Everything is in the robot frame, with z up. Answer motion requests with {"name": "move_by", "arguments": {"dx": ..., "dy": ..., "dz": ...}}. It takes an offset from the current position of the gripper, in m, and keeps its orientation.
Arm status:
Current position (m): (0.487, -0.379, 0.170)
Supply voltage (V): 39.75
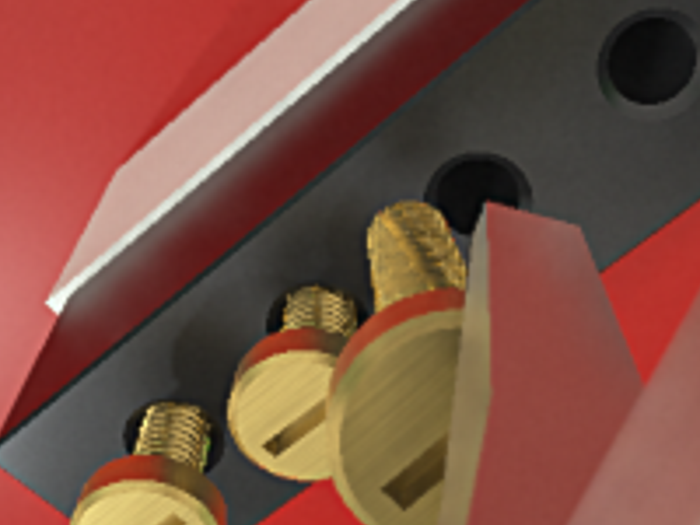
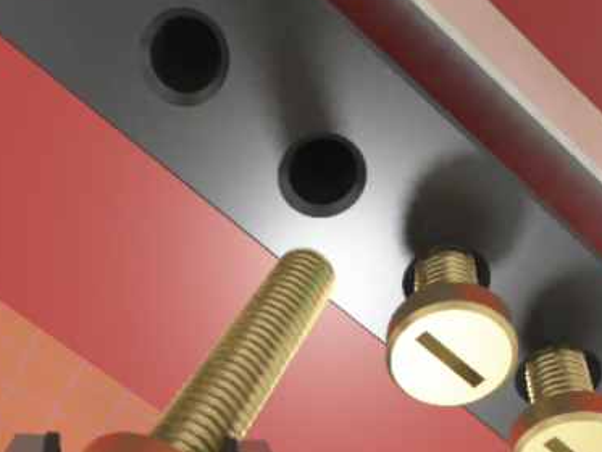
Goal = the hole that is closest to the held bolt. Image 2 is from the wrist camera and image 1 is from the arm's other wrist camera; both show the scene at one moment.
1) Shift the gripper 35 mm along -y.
{"name": "move_by", "arguments": {"dx": 0.000, "dy": -0.035, "dz": 0.000}}
